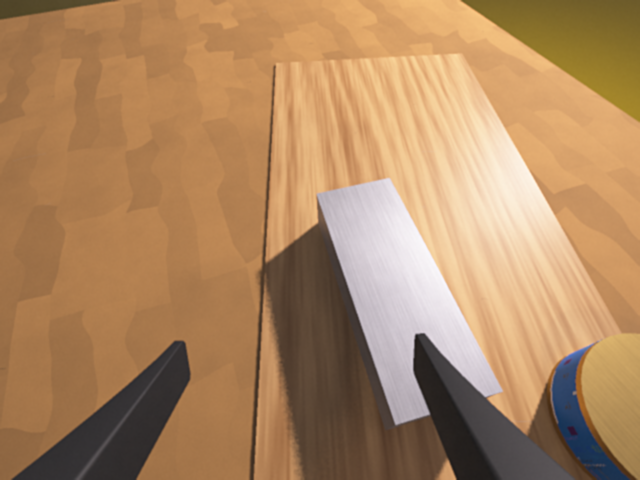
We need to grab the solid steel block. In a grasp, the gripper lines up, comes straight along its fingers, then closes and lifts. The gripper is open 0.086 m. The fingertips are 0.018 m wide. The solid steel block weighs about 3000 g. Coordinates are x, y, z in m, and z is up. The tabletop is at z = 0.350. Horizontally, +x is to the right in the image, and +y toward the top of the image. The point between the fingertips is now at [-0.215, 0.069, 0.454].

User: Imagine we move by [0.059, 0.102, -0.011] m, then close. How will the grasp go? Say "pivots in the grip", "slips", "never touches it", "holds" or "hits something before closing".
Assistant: never touches it

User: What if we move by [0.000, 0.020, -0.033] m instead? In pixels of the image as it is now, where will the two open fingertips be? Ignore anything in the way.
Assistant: [220, 334] and [393, 329]

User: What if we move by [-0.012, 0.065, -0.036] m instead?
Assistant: [214, 259] and [361, 254]

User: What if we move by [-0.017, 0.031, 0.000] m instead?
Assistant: [166, 285] and [363, 279]

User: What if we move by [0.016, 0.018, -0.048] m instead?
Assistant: [257, 345] and [419, 340]

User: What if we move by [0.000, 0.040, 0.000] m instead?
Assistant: [208, 266] and [399, 260]

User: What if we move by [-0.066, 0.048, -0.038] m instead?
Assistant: [115, 289] and [267, 284]

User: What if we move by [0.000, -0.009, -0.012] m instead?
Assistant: [193, 390] and [410, 384]
